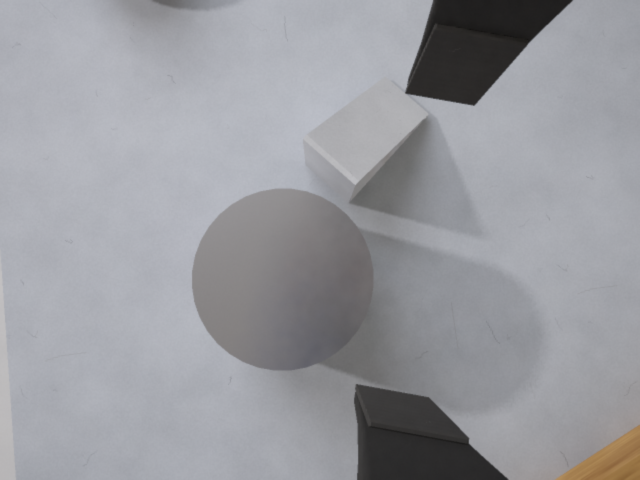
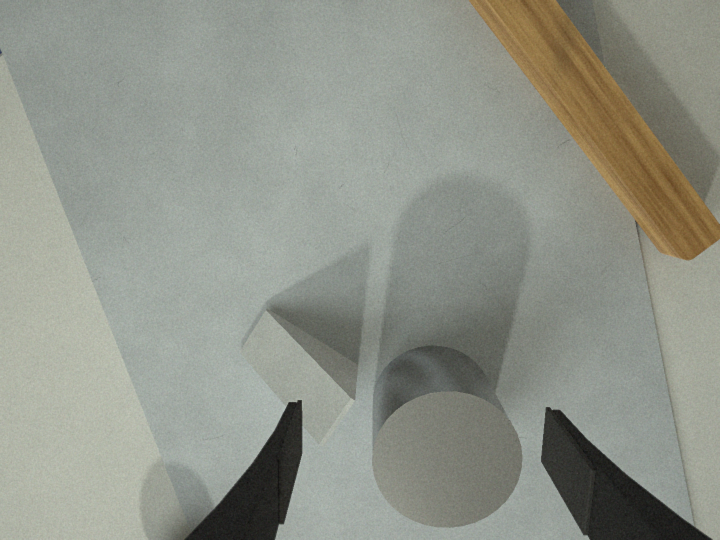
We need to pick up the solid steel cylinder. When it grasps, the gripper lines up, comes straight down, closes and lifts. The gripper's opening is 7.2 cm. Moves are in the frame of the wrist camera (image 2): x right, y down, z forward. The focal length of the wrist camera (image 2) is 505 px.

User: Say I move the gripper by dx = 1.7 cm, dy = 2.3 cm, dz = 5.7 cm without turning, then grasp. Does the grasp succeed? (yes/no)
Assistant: yes
